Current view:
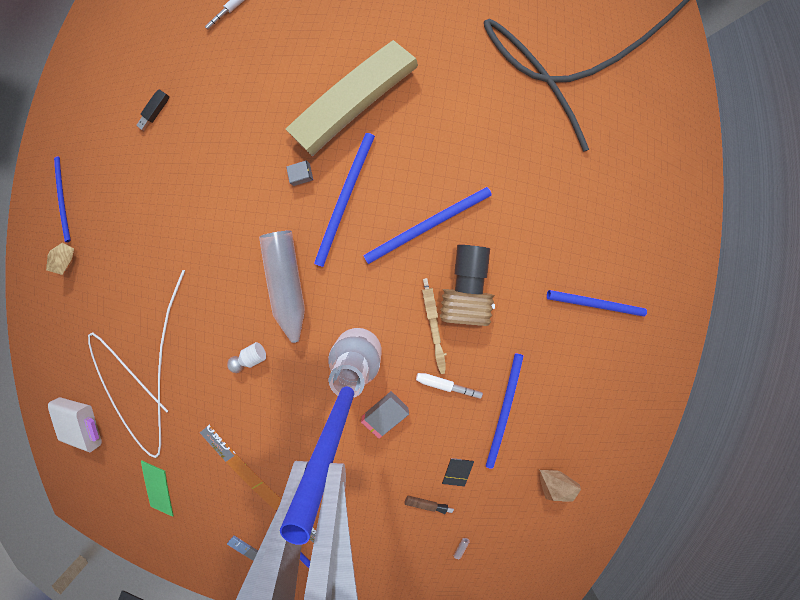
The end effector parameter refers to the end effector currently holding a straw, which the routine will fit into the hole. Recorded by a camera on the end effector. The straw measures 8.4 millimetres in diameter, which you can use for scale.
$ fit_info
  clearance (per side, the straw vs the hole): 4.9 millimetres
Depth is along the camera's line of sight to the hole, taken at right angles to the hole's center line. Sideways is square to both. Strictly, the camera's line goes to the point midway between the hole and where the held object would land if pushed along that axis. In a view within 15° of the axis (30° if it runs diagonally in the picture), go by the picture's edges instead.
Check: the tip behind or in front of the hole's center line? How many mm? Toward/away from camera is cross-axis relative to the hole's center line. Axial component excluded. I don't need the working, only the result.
in front, 5 mm
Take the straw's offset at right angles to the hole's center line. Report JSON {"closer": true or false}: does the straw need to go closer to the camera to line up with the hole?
{"closer": false}
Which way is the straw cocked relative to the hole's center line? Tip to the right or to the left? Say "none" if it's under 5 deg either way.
none
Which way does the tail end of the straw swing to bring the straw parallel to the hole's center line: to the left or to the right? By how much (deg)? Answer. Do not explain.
right, 1 deg
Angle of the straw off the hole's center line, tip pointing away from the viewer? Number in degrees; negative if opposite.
3
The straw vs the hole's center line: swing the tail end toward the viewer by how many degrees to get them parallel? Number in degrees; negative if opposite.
-3
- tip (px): (347, 393)
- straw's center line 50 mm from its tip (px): (332, 431)
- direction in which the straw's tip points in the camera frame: [-0.02, -0.08, 1.00]
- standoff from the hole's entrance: 27 mm
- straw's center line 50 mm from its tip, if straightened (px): (332, 436)
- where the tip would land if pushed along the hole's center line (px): (352, 377)
